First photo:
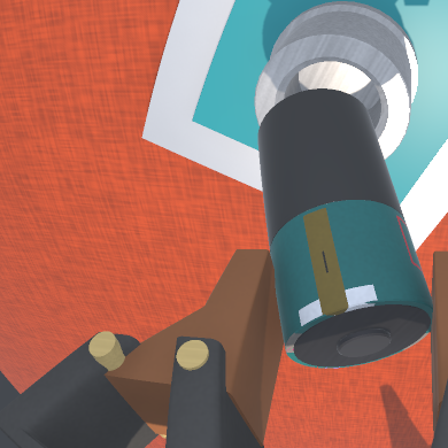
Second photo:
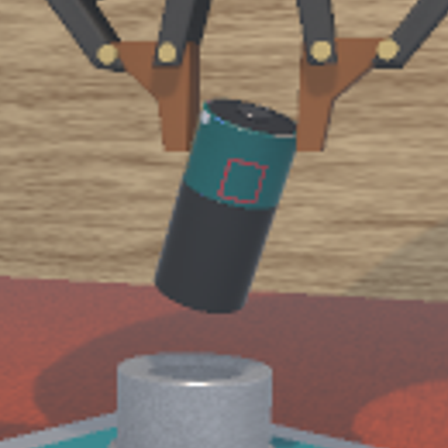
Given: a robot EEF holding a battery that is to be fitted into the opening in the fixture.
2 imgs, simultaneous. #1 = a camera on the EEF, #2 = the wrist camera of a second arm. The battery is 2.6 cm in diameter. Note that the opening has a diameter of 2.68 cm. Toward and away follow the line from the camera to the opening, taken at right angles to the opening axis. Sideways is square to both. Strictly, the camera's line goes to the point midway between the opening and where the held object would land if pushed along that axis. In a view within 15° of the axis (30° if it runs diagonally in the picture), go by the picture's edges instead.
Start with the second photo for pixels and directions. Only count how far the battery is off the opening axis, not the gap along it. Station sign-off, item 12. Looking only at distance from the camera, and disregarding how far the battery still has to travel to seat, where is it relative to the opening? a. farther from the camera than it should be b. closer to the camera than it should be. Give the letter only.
a
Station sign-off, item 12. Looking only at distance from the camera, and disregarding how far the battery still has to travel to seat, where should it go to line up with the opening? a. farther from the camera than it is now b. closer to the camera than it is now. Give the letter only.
b
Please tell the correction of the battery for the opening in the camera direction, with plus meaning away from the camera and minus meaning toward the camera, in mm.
-4.6 mm
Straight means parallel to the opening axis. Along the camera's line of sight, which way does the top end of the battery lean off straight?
Toward the camera
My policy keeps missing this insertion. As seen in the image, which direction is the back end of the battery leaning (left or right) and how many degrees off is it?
Right, 14 degrees
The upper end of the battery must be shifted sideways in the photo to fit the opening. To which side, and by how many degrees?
Left, 14°
